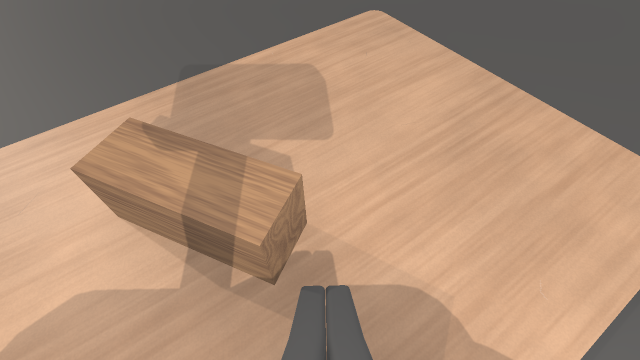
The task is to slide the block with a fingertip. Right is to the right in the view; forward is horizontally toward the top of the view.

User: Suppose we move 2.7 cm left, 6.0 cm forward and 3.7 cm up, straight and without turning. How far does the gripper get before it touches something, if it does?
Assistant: About 2.2 cm

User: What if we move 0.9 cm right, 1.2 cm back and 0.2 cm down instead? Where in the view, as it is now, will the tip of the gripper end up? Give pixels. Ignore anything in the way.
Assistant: (354, 358)

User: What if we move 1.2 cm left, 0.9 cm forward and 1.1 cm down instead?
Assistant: (292, 297)
